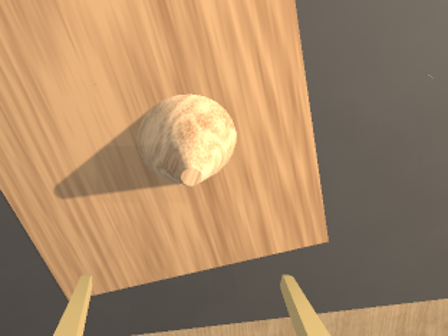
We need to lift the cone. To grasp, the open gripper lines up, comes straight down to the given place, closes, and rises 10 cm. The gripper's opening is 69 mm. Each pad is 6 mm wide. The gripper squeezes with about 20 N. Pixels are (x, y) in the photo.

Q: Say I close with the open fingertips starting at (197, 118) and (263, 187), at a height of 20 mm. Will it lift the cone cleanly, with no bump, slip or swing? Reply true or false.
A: false
